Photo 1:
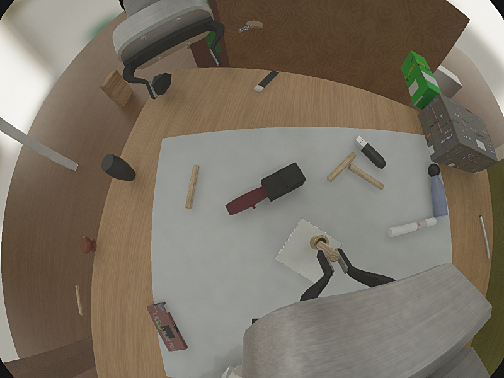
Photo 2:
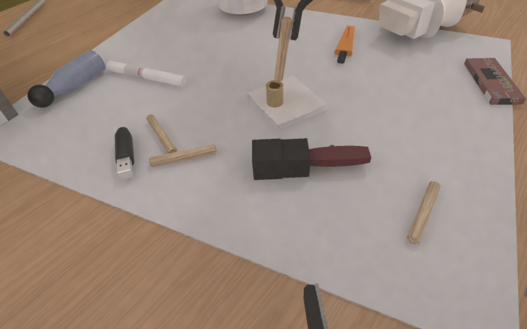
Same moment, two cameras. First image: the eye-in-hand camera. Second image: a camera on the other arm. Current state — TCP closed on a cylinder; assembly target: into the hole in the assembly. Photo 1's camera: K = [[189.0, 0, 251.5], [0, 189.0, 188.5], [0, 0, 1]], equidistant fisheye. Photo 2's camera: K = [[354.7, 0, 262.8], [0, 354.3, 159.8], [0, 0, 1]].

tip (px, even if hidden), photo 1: (320, 245)
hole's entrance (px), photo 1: (321, 242)
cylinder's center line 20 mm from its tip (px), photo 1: (325, 249)
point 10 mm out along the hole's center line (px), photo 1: (325, 242)
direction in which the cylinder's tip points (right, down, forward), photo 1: [0.17, 0.14, 0.97]
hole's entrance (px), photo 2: (274, 84)
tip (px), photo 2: (278, 79)
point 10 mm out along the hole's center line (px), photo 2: (274, 72)
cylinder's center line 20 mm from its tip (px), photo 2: (282, 53)
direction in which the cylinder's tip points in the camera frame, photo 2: [-0.10, 0.73, 0.68]
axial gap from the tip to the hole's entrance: 3.6 mm
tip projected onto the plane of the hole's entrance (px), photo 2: (278, 84)
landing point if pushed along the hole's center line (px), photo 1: (319, 245)
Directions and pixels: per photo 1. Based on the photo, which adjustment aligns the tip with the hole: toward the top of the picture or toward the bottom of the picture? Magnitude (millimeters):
2.0 mm up
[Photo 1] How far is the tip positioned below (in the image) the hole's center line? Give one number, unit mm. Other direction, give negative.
2.0
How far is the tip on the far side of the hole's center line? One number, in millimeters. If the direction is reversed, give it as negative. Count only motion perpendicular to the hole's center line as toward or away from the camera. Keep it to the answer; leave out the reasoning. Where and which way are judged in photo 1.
-2.0
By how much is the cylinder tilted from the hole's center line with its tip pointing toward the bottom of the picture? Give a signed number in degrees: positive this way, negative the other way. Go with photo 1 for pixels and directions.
-7.7
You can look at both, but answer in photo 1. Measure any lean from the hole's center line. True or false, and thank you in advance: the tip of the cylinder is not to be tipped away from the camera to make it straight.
True
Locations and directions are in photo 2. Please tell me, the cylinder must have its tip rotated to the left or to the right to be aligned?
To the right.
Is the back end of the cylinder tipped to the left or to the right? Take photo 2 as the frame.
right
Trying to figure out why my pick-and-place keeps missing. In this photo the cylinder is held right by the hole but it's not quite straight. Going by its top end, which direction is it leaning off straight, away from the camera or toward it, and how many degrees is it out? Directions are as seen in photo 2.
Away from the camera, 4.0°
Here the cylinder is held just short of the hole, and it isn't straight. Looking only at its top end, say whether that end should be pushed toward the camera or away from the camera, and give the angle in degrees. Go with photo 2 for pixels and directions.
Toward the camera, 4.0°
